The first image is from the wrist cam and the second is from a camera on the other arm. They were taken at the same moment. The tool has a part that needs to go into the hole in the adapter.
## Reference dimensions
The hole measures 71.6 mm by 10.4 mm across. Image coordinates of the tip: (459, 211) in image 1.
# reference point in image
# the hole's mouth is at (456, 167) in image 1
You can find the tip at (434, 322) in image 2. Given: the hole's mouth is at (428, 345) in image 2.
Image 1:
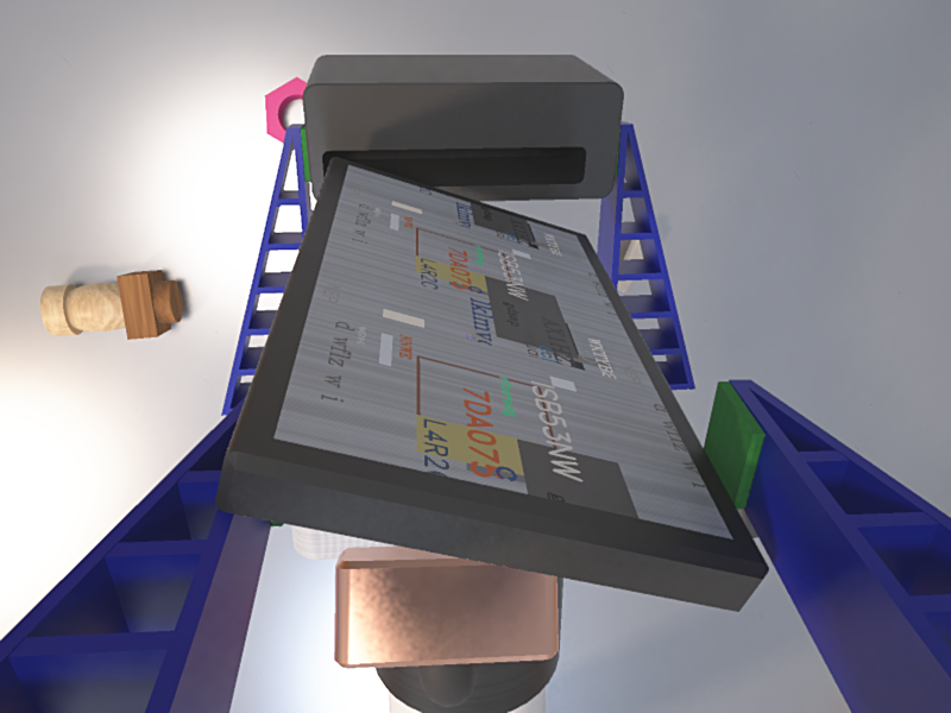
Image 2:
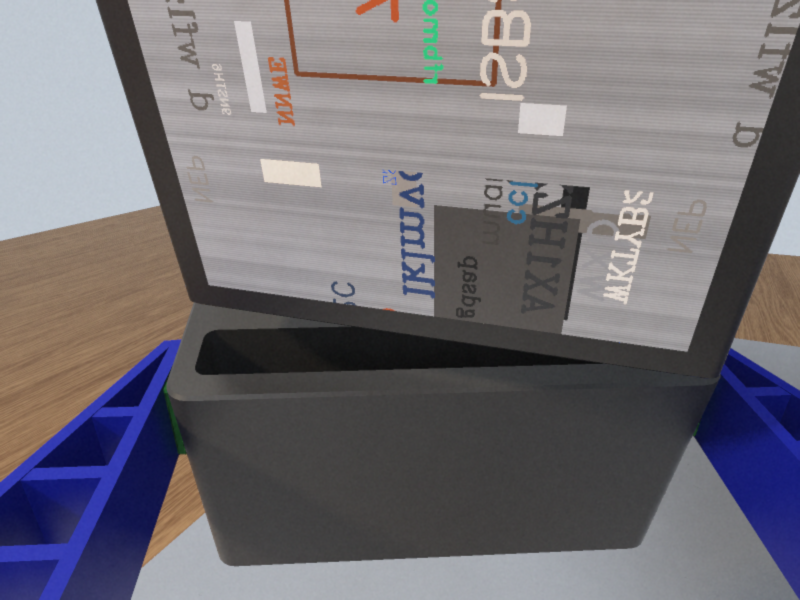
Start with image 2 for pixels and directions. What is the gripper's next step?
Tilt the part's rear end 3° right, pivoting on its tip. Turn it 18° counterclockwise, as seen from its rear end. Move the part 0.7 mm left and 8.2 mm away from the camera. Then slide it straight in.
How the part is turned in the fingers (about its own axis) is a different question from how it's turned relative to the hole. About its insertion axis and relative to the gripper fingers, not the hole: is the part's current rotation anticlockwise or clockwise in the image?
clockwise
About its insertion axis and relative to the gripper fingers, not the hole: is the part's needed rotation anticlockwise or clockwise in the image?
anticlockwise
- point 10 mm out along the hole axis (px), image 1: (460, 178)
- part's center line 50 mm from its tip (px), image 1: (472, 294)
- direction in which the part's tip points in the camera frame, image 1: [-0.07, -0.51, 0.86]
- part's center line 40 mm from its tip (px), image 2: (433, 5)
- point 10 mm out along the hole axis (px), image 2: (431, 295)
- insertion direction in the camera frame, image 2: [-0.02, 0.79, 0.62]
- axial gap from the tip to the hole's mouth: 11.7 mm
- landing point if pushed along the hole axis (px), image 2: (430, 383)
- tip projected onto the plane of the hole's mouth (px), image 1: (455, 197)
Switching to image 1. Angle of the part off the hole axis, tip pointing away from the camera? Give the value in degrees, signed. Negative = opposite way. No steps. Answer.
1
